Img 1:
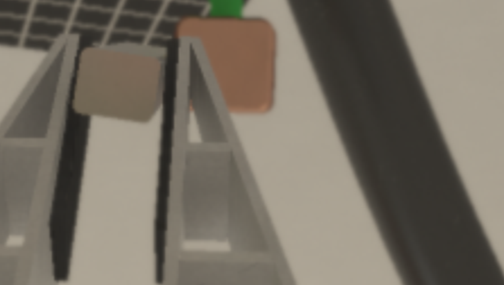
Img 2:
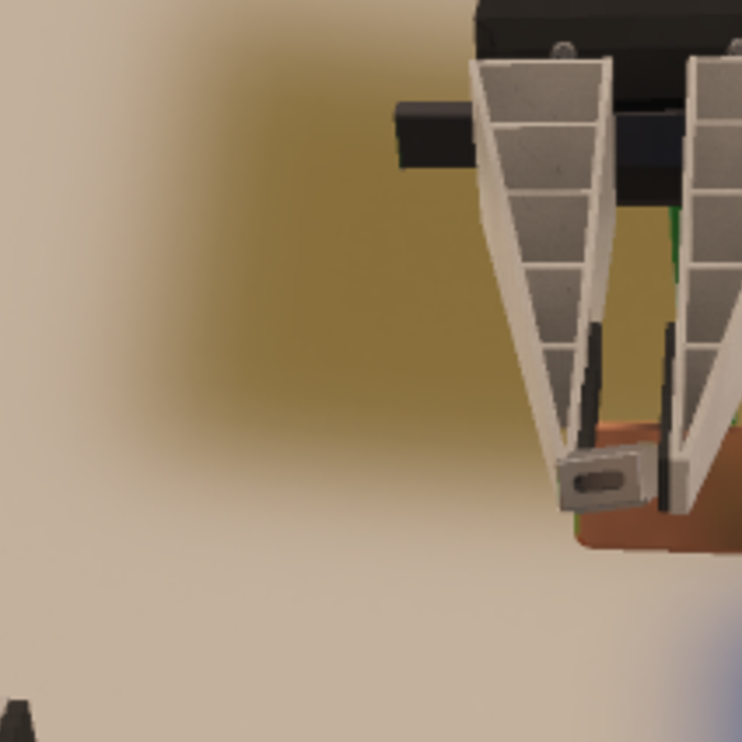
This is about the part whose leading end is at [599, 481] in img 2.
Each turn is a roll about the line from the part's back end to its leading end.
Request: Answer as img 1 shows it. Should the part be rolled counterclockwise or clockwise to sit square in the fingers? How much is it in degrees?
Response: 7.5 deg counterclockwise
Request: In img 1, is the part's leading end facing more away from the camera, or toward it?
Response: away
